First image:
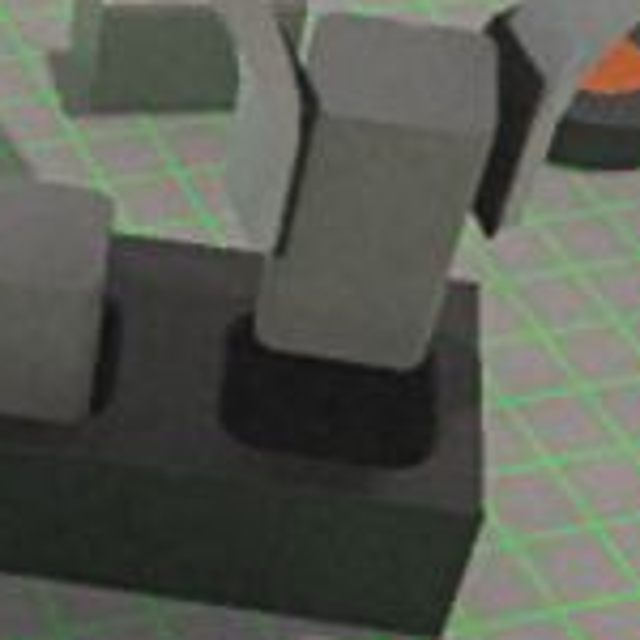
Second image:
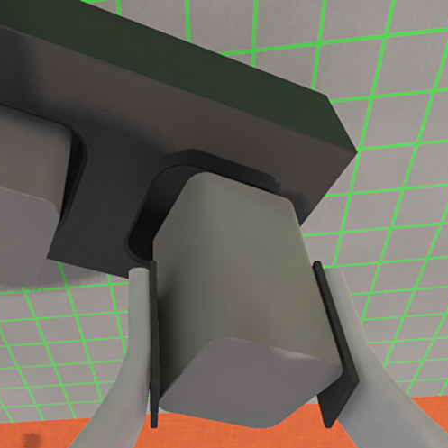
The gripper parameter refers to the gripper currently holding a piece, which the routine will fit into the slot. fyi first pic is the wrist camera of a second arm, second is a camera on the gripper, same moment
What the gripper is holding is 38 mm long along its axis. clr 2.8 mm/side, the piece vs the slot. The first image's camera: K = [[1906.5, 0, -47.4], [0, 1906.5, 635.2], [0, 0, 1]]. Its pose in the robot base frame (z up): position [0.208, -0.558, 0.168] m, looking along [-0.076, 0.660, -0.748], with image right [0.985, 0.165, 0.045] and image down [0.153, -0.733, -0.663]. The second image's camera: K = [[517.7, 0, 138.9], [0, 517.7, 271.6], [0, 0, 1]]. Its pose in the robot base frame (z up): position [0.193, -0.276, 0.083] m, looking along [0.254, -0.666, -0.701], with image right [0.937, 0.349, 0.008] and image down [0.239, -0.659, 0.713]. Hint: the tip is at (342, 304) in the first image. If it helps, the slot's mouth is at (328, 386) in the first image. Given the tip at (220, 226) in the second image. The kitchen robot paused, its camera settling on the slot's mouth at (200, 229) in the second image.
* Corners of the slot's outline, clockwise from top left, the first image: (233, 308), (431, 336), (431, 471), (219, 440)
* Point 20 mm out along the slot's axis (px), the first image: (357, 273)
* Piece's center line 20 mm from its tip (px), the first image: (372, 189)
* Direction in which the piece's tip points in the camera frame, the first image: [-0.04, 0.63, 0.77]
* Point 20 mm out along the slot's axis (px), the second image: (209, 293)
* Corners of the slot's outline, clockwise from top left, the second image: (166, 160), (288, 199), (227, 284), (120, 256)
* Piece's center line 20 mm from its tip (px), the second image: (232, 300)
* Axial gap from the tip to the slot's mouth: 8 mm
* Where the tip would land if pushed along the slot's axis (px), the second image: (216, 202)
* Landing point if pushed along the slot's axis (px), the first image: (331, 349)

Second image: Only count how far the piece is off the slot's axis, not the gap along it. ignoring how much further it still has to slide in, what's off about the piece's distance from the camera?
it's too close

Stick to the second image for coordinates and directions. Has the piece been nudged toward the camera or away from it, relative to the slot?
Toward it

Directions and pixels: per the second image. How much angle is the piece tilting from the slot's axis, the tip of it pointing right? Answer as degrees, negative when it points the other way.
1

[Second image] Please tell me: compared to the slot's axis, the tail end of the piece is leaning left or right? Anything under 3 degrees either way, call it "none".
none

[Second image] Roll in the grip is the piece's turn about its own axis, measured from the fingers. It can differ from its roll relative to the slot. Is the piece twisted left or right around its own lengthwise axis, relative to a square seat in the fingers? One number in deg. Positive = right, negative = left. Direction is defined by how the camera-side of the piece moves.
22

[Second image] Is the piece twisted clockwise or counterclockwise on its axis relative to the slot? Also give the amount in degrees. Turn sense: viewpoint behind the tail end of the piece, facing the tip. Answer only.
Clockwise, 1 degree

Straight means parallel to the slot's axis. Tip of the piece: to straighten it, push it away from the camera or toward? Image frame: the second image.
Away
